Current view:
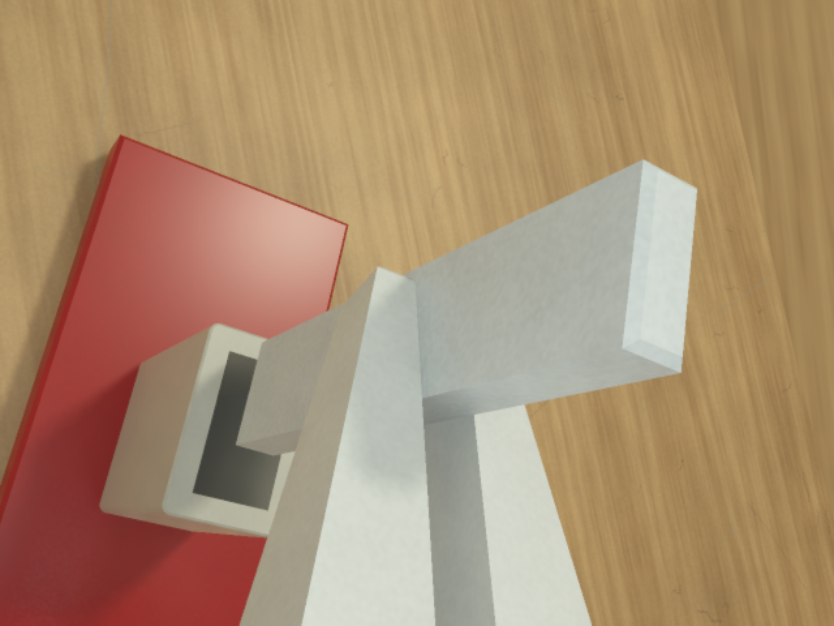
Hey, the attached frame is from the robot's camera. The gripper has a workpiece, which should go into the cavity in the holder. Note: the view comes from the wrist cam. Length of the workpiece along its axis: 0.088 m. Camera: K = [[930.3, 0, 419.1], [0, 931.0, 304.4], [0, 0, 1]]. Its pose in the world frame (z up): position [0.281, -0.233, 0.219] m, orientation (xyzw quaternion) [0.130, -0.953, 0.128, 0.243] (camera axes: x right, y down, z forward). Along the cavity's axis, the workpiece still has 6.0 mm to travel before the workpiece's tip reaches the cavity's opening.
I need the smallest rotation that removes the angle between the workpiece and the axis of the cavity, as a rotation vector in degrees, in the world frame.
[-2, 1, 0]
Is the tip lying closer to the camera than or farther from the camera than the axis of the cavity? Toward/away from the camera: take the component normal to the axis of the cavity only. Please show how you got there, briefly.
Tip at (265, 399), cavity at (248, 430)
Gap along the axis ≈ 6.0 mm
Pushed straight in, it lands at (252, 402)
Its miss has a component of 9.7 px farther from the camera
Scale that way ≈ 5.82 px/mm
Offset = 9.7 / 5.82 = 1.7 mm
Answer: farther
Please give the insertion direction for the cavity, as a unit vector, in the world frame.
[0.00, 0.00, -1.00]
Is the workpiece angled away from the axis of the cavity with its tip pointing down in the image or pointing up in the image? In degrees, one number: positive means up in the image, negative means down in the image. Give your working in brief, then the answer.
Tip at (265, 399)
50 mm back along its center line: (428, 343)
If it were straight, that would be at (420, 357)
The difference has a component of 12.3 px up in the image
At about 8.74 px/mm, that's 12.3 / 8.74 = 1.4 mm
Its tail end leans asin(1.4 / 50) = 2° that way, so its tip points down in the image
Answer: -2
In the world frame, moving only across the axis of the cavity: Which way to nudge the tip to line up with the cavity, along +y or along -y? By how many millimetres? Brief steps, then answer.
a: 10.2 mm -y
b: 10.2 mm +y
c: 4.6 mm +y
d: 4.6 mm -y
Move down in the image ≈ 4.3 mm, along [-0.46, 0.89, 0.00]
Move farther from the camera ≈ -1.7 mm, along [-0.89, -0.46, 0.00]
y: 4.3 × 0.89 + -1.7 × -0.46 = 4.6 mm
Answer: c
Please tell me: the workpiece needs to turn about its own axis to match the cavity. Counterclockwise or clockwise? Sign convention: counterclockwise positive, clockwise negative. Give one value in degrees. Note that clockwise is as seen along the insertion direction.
1
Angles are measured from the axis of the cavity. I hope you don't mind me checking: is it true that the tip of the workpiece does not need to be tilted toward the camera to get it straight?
Yes
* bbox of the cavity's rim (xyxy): [192, 350, 300, 510]
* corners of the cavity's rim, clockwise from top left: (229, 350), (300, 372), (268, 510), (192, 493)
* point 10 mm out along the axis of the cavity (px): (270, 426)
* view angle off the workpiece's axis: 23 deg
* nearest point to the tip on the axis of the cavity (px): (261, 427)
